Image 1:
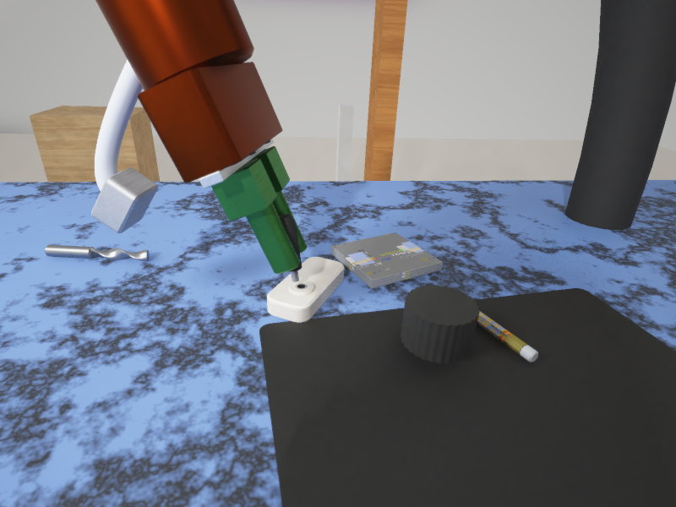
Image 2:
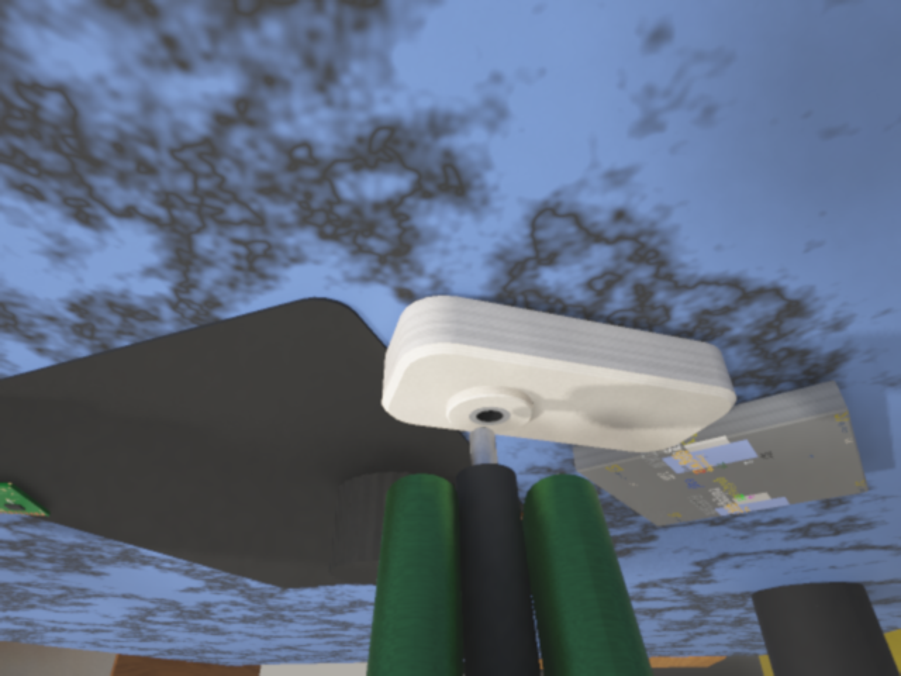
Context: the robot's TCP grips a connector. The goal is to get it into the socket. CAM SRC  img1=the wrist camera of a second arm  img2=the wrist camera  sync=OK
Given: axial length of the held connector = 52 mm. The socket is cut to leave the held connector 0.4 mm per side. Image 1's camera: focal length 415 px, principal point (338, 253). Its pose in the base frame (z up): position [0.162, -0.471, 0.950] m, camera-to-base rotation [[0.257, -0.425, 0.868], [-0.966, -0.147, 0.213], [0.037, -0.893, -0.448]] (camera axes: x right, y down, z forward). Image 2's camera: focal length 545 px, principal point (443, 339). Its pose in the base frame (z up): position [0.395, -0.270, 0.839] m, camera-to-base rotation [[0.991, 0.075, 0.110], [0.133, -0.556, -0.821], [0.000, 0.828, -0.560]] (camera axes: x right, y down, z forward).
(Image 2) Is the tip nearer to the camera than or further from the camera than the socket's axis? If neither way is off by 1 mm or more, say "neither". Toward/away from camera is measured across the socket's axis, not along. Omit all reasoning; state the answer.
Nearer
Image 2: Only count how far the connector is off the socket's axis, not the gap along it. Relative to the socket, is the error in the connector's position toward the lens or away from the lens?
Toward the lens
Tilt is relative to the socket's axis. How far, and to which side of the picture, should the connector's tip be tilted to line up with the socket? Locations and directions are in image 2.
2° to the right
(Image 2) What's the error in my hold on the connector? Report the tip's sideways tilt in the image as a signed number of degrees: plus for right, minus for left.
-2°
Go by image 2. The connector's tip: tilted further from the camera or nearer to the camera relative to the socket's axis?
Further
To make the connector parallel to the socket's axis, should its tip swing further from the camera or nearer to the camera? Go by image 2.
Nearer
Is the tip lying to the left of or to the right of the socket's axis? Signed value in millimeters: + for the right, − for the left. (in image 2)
-1.9
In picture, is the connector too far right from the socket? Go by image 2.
No
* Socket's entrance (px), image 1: (301, 286)
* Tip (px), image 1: (295, 281)
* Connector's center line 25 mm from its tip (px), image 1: (291, 250)
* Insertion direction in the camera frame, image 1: [-0.04, 0.89, 0.45]
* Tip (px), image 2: (481, 431)
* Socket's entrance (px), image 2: (489, 416)
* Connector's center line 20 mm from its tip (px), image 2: (489, 521)
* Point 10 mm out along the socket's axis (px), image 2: (491, 458)
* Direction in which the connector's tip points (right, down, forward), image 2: [-0.03, -0.74, 0.67]
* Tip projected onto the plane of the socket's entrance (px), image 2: (480, 408)
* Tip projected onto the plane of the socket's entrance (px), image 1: (295, 287)
